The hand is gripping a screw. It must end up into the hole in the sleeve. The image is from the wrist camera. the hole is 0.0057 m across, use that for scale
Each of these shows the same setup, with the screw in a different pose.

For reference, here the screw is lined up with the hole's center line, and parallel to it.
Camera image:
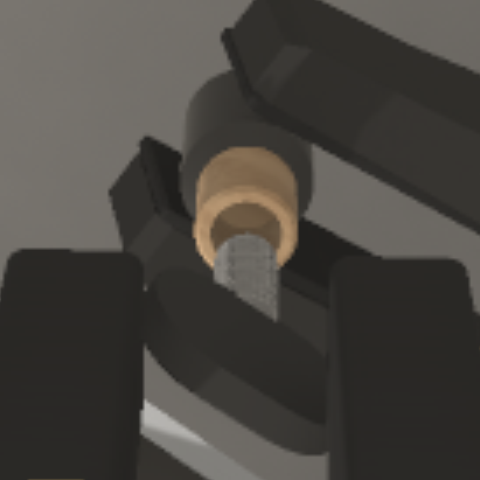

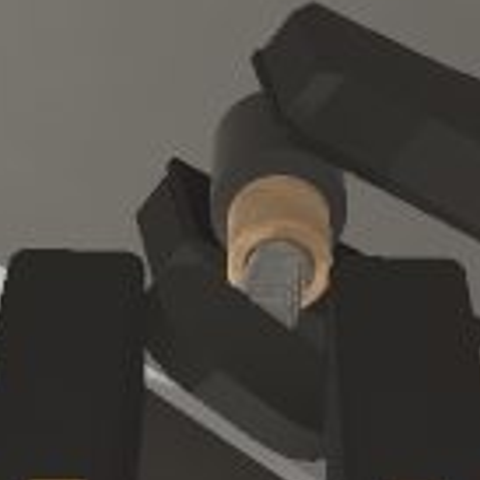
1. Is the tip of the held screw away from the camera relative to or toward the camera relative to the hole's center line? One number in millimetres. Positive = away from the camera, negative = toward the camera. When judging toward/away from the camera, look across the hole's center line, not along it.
-0.1

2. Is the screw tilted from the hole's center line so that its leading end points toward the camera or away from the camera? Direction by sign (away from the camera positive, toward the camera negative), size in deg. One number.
+4

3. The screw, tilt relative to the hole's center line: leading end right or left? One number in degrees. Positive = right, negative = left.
+9
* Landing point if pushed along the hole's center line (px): (279, 267)
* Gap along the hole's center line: 0.5 mm

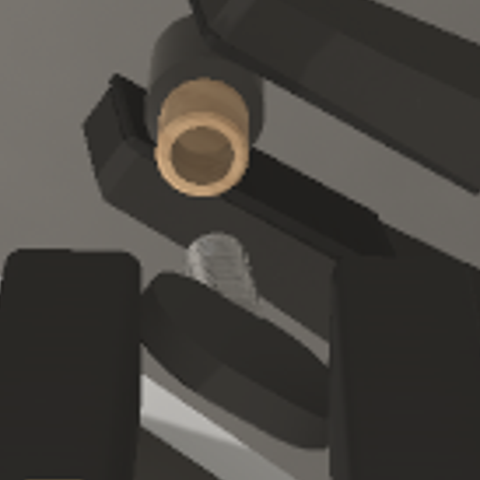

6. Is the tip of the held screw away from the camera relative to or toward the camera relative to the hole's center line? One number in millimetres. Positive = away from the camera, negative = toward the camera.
-2.9

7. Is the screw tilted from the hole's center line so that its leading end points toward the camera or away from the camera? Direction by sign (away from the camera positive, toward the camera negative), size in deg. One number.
0

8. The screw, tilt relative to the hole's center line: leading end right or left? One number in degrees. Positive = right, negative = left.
-8
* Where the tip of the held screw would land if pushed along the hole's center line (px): (220, 127)
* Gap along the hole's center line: 26.6 mm

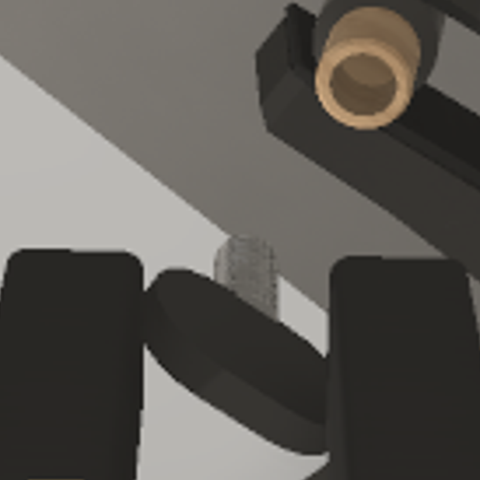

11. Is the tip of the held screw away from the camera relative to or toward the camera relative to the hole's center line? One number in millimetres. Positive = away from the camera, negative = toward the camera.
+8.3

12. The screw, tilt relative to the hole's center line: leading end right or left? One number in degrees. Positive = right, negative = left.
-8
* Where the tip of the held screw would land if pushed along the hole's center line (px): (284, 152)
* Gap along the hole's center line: 21.4 mm
